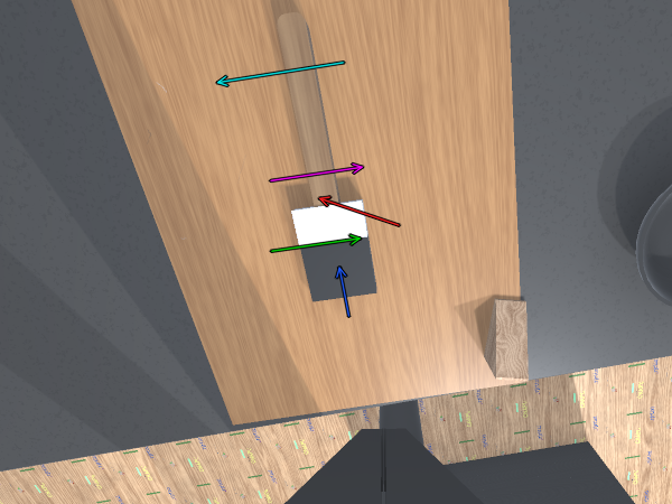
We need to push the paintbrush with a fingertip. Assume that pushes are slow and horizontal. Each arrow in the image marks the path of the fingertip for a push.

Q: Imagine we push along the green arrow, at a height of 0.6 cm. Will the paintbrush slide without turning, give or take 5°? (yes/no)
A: no
